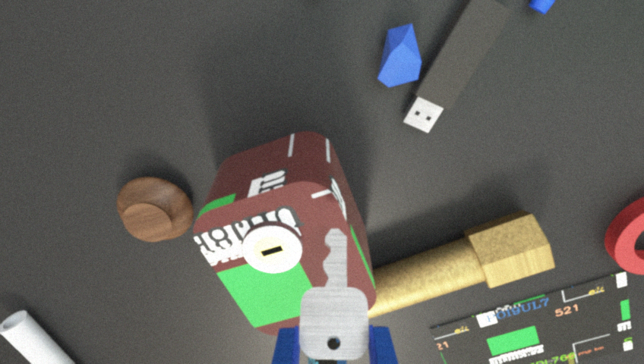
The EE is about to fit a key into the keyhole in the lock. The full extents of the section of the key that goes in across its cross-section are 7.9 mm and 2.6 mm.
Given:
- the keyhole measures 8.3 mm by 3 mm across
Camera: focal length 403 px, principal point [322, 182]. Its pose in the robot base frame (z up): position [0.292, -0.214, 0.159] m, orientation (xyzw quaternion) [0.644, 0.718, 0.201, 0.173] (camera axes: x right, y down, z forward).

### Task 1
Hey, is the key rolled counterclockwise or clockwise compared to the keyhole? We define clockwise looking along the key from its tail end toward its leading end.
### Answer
clockwise

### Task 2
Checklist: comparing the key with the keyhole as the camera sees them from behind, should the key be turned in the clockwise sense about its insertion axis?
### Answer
No

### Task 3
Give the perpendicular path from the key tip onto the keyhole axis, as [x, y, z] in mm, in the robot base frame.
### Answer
[14.7, -21.0, 0.0]

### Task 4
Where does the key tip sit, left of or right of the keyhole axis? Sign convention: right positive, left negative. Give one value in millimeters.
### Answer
22

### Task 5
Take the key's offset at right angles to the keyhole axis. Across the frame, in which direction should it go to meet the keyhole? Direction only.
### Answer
left

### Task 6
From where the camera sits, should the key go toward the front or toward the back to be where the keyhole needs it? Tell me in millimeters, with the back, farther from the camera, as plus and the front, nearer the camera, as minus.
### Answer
+14 mm

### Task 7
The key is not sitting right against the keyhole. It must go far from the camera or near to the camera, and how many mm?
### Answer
Far from the camera, by 14 mm.

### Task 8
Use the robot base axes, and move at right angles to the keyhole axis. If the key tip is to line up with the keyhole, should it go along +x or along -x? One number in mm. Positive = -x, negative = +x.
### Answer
-15

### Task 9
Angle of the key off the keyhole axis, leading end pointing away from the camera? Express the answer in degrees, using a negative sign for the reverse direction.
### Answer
-29

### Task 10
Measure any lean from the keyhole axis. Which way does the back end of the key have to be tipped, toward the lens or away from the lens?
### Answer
Toward the lens

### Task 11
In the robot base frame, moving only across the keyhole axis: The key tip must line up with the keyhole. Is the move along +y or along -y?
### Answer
-y

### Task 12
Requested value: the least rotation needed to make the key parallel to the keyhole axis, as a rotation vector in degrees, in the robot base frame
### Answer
[1, -29, 0]

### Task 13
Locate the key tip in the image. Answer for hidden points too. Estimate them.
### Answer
[334, 230]

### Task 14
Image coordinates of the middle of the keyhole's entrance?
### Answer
[271, 250]

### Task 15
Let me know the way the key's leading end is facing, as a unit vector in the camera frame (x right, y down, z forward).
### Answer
[0.03, -0.86, 0.51]

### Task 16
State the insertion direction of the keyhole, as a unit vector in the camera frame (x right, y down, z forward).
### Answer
[-0.01, -0.51, 0.86]

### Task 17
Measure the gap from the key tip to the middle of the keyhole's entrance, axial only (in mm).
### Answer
4 mm

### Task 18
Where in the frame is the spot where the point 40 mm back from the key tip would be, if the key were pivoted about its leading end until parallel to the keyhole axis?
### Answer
[340, 326]
